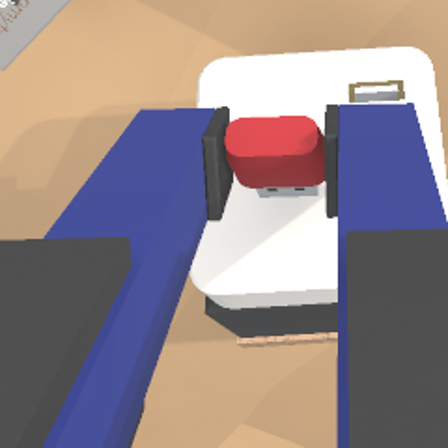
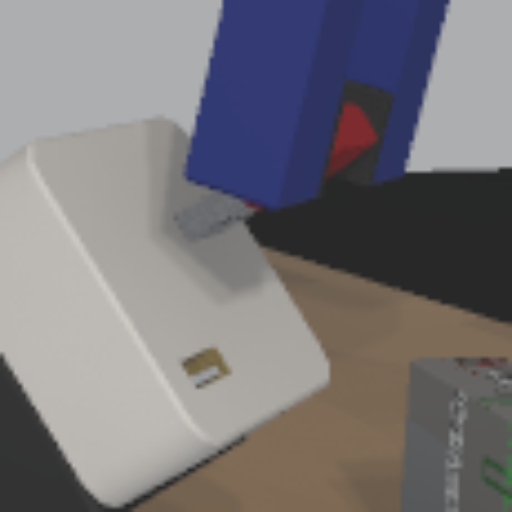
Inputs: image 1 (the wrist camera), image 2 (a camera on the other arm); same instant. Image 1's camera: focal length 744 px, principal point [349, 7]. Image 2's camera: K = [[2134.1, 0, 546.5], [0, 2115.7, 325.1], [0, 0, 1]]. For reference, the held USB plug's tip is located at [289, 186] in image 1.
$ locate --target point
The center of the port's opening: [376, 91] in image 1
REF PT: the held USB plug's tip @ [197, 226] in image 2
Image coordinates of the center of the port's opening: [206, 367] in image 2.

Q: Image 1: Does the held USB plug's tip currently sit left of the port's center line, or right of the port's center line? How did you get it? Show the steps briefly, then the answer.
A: Tip at [289, 186], port at [376, 91]
Gap along the axis ≈ 1.7 mm
Pushed straight in, it lands at [289, 188]
Its miss has a component of 98.3 px left
Scale that way ≈ 4.72 px/mm
Offset = 98.3 / 4.72 = 20.8 mm
Answer: left
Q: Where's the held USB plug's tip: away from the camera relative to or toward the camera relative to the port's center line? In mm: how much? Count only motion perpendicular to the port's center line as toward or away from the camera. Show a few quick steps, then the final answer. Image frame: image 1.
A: Image 1: tip at [289, 186], port at [376, 91]
Image 2: tip at [197, 226], port at [206, 367]
Let g be the gap along the axis, d the offset away from image 1's camera, and s the offset to the right in image 1
s ≈ -20.8 mm
In image 1 it looks -19.4 mm out along the axis: 0.39 g + 0.91 d + 0.15 s = -19.4
In image 2 it looks 10.7 mm out along the axis: 0.89 g + 0.01 d - 0.45 s = 10.7
Solving: g = 1.7 mm, d = -18.6 mm
Answer: toward, 18.6 mm
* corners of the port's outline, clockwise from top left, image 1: [347, 83], [403, 79], [405, 99], [349, 103]
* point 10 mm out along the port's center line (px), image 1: [376, 72]
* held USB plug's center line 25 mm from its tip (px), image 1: [274, 145]
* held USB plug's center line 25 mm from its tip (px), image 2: [324, 142]
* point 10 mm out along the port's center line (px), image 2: [259, 333]
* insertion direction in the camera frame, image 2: [-0.81, 0.49, 0.32]
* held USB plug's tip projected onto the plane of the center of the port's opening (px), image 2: [189, 231]
